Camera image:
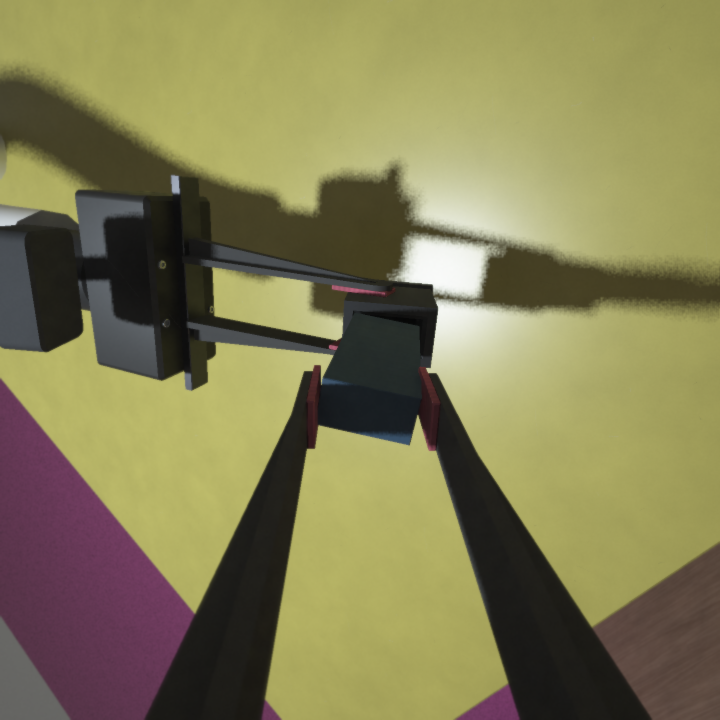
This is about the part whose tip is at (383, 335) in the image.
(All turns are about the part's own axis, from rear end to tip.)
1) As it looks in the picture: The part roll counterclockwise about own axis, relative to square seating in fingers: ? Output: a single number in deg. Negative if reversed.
-9

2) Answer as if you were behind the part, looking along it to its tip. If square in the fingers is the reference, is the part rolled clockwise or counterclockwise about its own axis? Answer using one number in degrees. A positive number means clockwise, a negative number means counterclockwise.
9
